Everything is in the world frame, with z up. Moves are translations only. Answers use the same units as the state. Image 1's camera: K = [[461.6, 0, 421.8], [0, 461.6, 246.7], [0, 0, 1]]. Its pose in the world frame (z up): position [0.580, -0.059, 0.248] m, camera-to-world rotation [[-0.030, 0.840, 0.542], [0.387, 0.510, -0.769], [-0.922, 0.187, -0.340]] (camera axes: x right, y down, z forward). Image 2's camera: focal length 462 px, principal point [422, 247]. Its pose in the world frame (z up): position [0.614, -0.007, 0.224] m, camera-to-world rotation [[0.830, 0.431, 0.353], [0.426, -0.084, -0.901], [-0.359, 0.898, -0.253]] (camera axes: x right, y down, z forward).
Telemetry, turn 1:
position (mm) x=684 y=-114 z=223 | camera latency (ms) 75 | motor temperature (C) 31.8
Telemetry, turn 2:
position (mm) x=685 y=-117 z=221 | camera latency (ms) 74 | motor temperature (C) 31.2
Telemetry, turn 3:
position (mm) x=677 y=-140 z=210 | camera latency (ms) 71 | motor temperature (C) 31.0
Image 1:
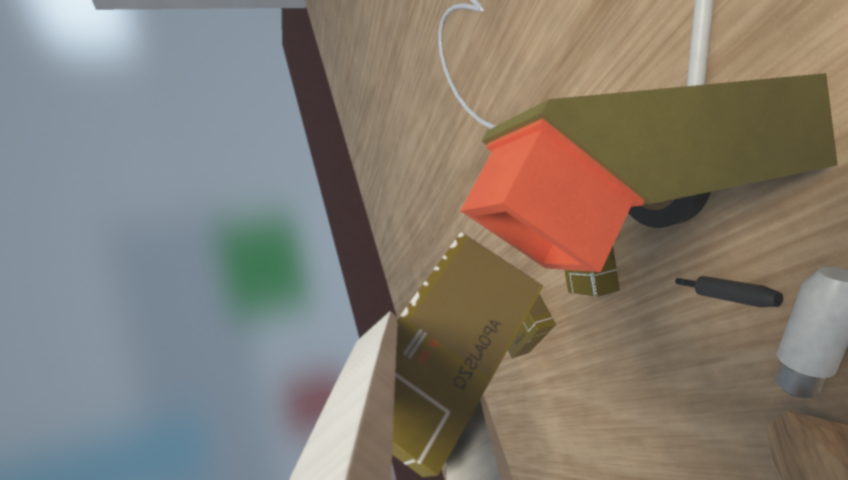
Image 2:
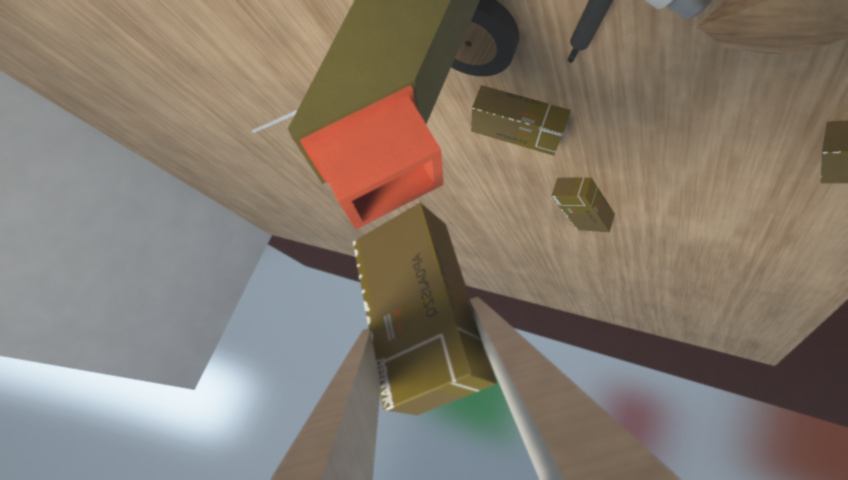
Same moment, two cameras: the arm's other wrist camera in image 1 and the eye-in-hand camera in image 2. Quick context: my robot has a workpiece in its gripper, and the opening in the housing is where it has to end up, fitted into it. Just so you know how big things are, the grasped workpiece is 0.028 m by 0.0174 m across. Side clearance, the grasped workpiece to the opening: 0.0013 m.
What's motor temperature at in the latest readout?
31.0 C

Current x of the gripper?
677
